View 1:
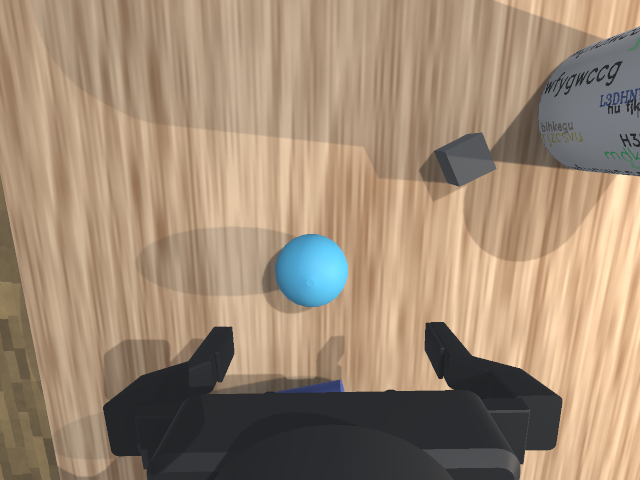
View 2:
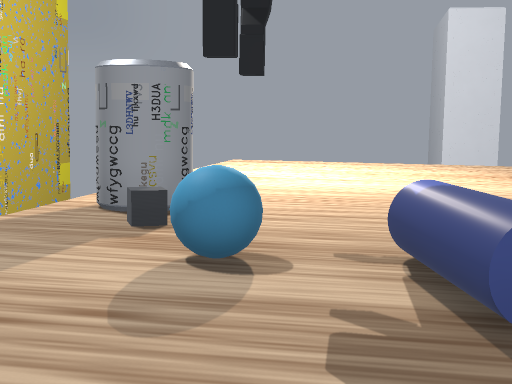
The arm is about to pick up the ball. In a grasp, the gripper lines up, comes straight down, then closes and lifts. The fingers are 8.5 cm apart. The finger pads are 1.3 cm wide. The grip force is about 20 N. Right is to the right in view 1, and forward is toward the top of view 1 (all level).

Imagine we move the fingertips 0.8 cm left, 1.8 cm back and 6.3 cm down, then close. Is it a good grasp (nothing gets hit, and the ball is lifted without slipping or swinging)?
No.

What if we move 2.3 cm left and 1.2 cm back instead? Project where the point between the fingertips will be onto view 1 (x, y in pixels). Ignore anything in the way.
(277, 361)

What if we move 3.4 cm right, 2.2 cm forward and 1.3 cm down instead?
(401, 280)

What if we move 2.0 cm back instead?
(328, 378)

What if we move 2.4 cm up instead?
(329, 369)

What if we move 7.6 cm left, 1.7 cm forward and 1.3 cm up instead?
(141, 315)

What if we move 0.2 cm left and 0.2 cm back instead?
(324, 341)

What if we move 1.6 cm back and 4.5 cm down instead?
(327, 324)
